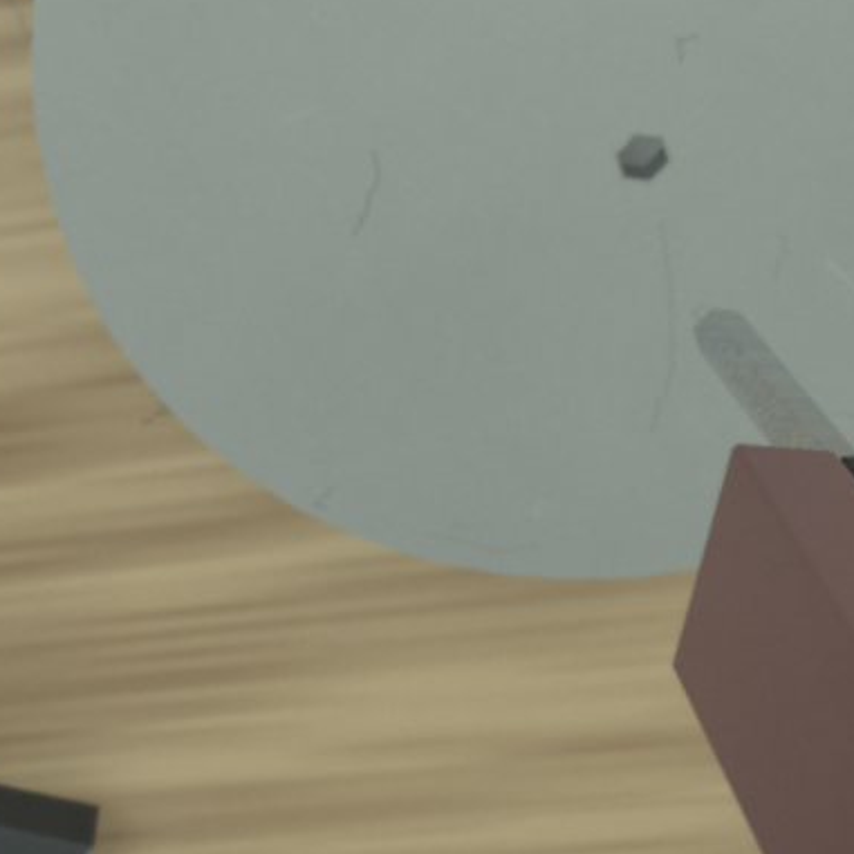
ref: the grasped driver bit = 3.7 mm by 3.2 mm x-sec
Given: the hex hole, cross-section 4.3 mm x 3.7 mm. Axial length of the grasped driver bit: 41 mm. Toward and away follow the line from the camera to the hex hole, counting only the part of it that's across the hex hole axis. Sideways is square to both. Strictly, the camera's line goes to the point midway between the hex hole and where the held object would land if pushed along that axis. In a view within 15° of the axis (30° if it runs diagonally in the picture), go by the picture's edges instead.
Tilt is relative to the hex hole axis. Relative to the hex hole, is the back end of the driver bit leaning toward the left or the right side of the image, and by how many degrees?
Toward the right side, 6 degrees
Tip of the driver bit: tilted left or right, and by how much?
Left by 6°
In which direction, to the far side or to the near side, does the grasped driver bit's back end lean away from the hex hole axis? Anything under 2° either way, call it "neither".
far side
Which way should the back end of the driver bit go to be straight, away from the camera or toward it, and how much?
Toward the camera, 4 degrees.
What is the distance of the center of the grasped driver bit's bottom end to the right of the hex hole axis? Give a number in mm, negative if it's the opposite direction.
-0.1
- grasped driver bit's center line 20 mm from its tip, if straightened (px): [767, 440]
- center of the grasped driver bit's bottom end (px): [718, 330]
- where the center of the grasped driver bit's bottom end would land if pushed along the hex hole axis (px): [642, 161]
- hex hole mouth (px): [643, 159]
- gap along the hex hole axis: 41.4 mm
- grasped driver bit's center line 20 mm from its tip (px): [808, 444]
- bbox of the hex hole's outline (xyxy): [618, 136, 668, 181]
